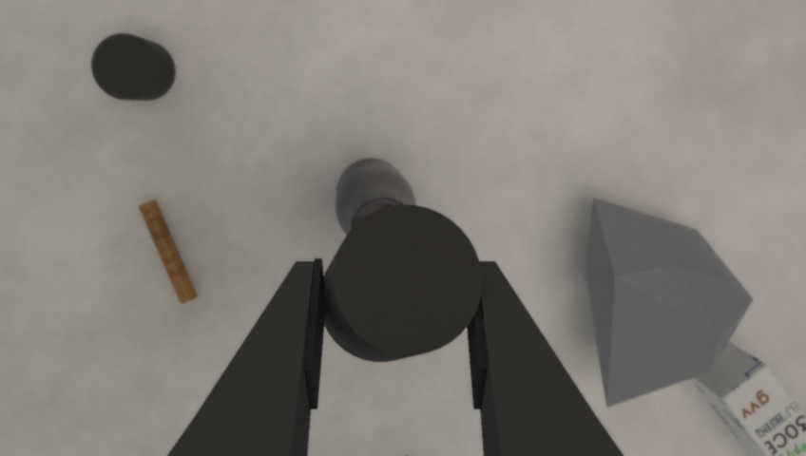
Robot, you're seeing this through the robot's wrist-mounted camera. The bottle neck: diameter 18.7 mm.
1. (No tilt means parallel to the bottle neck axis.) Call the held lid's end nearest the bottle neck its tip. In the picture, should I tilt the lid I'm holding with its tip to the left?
No
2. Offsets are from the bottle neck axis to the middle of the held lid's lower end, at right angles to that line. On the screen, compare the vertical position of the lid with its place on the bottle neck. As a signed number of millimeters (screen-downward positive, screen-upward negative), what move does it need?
-2 mm
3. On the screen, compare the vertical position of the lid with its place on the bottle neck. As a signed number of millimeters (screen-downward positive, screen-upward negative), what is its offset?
+2 mm
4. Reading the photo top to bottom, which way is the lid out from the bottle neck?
Toward the bottom
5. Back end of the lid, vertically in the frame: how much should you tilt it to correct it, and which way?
20°, down
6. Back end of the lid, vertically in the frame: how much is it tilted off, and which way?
20°, up
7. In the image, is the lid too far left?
Yes
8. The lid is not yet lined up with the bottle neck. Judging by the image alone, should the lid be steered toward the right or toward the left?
Toward the right
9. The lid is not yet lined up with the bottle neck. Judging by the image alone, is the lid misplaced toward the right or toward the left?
Toward the left
